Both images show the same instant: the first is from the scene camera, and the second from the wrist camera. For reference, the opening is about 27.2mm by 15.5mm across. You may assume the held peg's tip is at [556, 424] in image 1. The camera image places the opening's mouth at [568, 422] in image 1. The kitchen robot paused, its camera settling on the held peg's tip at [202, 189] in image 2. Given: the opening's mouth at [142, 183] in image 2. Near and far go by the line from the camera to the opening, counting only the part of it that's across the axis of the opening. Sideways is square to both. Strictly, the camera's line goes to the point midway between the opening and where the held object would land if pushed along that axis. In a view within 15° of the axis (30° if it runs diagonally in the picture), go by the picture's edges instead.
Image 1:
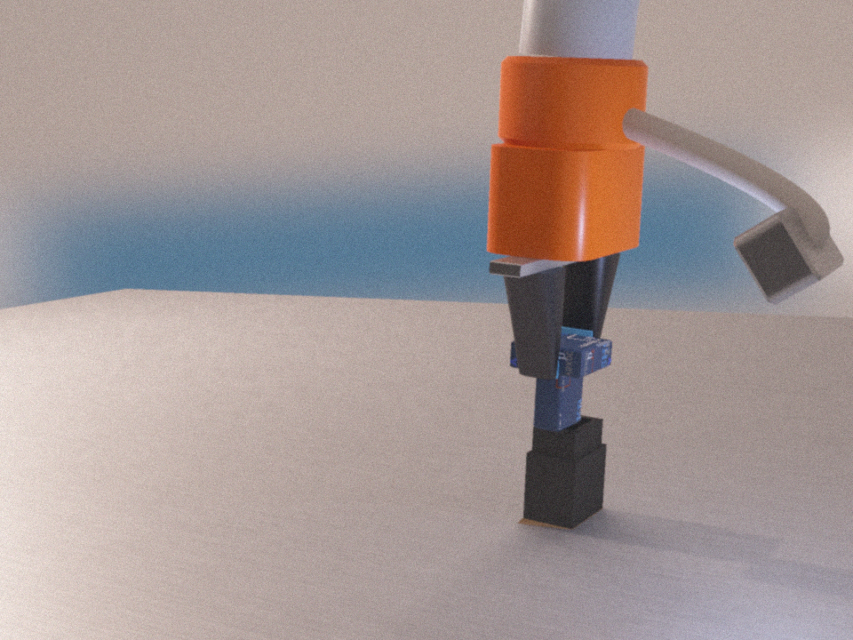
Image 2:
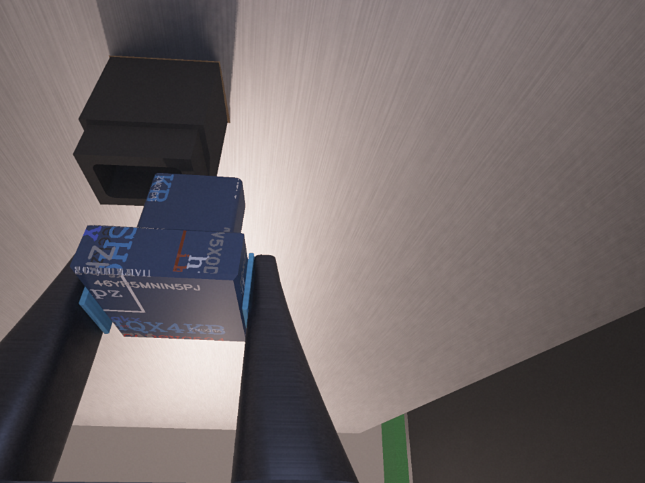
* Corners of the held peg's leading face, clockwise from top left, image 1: [534, 427], [555, 418], [578, 422], [558, 432]
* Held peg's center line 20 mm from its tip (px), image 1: [559, 385]
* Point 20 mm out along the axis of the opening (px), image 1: [570, 384]
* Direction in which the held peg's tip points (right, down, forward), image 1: [-0.04, 0.98, 0.18]
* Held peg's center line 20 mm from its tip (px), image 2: [189, 240]
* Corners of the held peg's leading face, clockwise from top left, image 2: [158, 172], [239, 177], [242, 204], [168, 199]
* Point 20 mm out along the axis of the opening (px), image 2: [126, 233]
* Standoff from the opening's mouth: 3.8 mm
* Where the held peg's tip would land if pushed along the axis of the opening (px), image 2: [204, 180]
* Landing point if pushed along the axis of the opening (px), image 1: [556, 432]

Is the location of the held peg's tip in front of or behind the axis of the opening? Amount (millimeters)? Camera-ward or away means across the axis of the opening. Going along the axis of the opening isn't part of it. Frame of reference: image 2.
10.0 mm in front

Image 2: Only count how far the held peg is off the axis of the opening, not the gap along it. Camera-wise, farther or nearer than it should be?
Nearer
